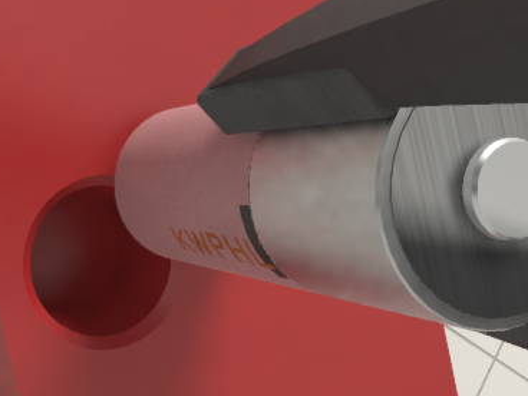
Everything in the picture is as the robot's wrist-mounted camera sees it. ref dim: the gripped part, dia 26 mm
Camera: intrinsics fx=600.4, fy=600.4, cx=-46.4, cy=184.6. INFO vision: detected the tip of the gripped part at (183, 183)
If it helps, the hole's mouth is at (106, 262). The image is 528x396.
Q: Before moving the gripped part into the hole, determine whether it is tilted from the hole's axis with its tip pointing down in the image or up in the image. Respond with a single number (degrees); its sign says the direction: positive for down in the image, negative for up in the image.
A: 0.0
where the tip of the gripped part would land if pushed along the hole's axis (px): (174, 183)
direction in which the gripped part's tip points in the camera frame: [-0.20, -0.01, 0.98]

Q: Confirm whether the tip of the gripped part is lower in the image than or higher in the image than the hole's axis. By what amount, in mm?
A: higher, 15 mm

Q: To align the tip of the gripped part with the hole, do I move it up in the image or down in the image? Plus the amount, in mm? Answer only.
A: down, 15 mm
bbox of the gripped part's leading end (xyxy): [113, 108, 249, 258]
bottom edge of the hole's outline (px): (96, 338)
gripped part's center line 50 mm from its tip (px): (500, 188)
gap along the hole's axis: 3 mm

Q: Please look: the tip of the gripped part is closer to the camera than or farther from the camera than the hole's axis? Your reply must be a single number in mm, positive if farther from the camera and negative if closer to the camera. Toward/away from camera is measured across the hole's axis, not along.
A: 11

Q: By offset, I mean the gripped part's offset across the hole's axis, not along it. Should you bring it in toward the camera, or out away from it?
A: In toward the camera
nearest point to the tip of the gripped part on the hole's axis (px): (114, 264)
